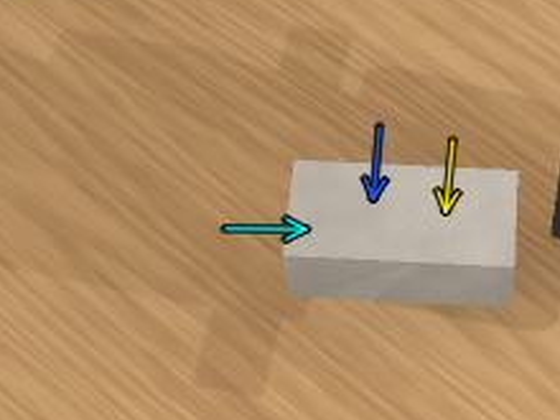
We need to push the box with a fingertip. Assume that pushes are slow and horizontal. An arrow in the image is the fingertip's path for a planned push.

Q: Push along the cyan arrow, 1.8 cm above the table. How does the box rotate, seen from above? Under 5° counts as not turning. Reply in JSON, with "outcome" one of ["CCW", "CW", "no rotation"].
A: {"outcome": "no rotation"}
